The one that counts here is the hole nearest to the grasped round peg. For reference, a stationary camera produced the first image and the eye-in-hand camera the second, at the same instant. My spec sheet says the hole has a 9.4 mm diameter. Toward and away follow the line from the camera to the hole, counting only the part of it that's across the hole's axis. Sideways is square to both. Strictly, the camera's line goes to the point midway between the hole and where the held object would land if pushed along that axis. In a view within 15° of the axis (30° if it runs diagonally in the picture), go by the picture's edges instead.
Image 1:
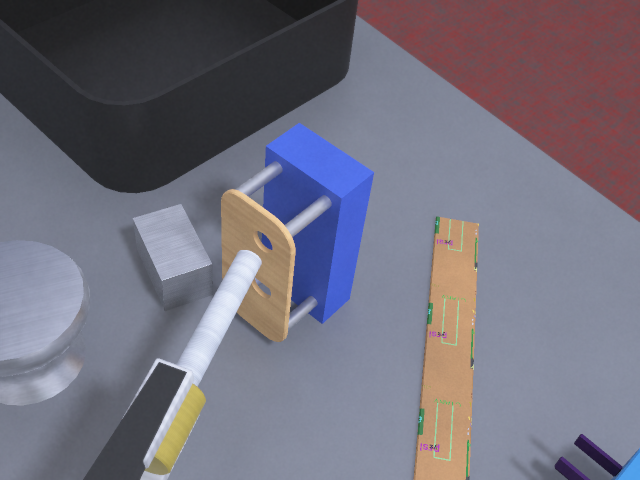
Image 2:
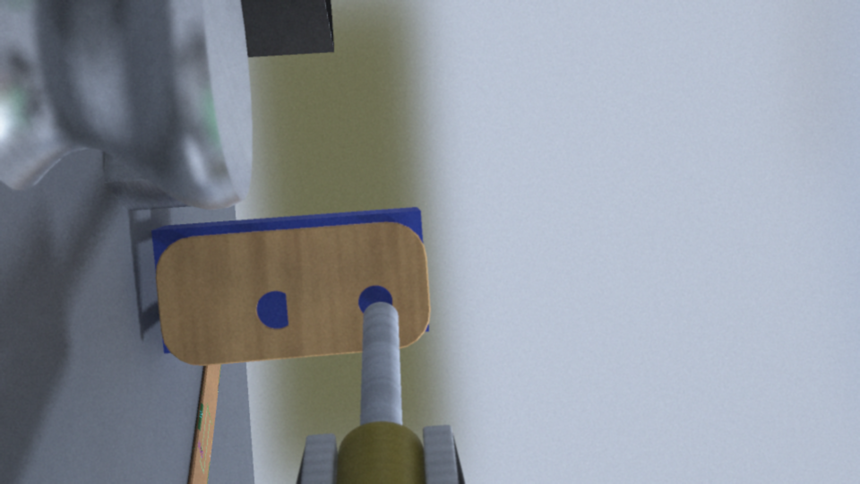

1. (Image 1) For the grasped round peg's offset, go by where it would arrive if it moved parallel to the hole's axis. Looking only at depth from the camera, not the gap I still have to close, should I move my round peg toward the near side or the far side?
Toward the far side.
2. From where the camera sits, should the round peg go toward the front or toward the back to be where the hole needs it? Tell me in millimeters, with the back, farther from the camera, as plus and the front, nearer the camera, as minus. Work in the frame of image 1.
+2.0 mm
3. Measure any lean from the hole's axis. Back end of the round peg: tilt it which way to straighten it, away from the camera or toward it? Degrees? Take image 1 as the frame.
Away from the camera, 8.0°
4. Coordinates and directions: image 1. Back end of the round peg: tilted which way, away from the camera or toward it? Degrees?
Toward the camera, 8.0°
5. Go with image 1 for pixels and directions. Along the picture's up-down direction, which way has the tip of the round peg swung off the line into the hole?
Upward
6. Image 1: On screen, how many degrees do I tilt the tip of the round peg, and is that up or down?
19.7°, down
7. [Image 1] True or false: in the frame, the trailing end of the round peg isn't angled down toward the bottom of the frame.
False
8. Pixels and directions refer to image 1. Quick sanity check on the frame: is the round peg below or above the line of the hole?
Below
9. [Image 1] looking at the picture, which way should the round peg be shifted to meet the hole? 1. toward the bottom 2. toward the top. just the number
2
